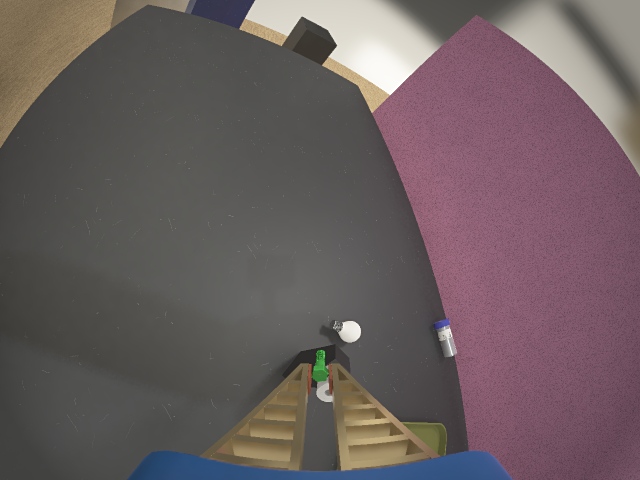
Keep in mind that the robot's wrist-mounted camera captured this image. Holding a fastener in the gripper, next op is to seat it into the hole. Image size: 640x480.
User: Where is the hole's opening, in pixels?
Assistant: [329, 392]

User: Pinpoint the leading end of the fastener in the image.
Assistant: [320, 353]

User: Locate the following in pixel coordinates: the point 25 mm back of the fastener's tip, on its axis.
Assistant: [320, 372]

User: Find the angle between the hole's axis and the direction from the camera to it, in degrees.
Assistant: 40°

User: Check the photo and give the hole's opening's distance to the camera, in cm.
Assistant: 21.3 cm

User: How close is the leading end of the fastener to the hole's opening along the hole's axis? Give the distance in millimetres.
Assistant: 8 mm

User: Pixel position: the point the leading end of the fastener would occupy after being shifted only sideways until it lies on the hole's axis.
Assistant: [329, 399]

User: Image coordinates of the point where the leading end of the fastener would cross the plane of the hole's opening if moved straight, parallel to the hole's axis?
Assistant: [321, 347]

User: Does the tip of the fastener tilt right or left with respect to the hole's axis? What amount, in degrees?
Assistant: Left, 2°

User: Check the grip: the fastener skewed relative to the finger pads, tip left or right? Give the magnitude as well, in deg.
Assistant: Right, 1°

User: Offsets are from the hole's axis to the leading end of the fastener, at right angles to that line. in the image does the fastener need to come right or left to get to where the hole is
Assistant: right

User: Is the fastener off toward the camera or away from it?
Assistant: toward

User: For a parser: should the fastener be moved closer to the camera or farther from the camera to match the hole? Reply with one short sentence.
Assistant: It should be moved farther from the camera.
